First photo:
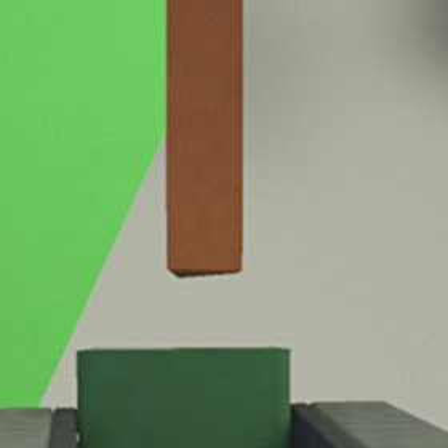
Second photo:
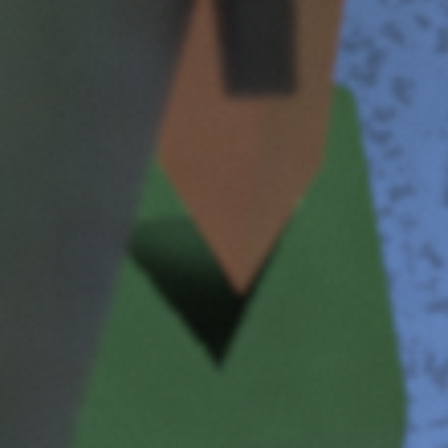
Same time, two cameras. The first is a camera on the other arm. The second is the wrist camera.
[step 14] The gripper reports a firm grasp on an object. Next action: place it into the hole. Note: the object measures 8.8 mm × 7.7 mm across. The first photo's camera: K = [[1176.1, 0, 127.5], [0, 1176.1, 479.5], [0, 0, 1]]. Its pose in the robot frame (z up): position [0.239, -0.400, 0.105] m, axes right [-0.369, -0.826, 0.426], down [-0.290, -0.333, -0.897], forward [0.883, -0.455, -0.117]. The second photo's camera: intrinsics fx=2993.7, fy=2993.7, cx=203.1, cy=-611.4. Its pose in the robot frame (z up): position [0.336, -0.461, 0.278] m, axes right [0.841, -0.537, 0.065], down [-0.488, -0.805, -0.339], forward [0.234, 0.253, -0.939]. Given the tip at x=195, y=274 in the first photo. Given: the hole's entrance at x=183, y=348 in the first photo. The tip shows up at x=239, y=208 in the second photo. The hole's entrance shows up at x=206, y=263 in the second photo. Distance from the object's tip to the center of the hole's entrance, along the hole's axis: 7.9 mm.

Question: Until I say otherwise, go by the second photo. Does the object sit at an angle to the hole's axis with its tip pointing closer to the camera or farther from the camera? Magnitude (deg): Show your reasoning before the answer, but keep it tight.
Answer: If it were straight, the object would be seen about 30° from end-on
It's seen about 30° from end-on
Its tail end leans 30 - 30 = 0°
Answer: 0°
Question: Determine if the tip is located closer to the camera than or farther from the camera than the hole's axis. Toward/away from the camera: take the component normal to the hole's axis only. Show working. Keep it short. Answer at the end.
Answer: The second photo: tip at x=239, y=208, hole at x=206, y=263
The first photo: tip at x=195, y=274, hole at x=183, y=348
Let g be the gap along the axis, d the offset away from the second photo's camera, and s the offset to the right in the second photo
s ≈ 1.8 mm
In the second photo it looks 2.8 mm out along the axis: 0.49 g + 0.87 d - 0.01 s = 2.8
In the first photo it looks 7.9 mm out along the axis: 1.0 g + 0.01 s = 7.9
Solving: g = 7.9 mm, d = -1.2 mm
Answer: closer
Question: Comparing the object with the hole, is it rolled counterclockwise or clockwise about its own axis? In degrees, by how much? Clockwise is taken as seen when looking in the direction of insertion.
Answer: clockwise, 7°
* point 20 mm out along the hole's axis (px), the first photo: x=182, y=156
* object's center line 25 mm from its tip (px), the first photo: x=194, y=36
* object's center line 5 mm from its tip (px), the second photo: x=245, y=157
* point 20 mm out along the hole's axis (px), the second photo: x=206, y=63
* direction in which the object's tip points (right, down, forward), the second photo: [-0.05, 0.71, 0.70]
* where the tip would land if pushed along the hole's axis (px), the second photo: x=238, y=282
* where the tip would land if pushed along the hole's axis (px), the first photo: x=195, y=348
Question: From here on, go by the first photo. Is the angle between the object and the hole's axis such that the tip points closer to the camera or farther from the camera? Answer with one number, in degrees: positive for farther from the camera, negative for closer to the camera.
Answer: -3
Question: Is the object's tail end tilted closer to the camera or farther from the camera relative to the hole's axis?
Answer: farther
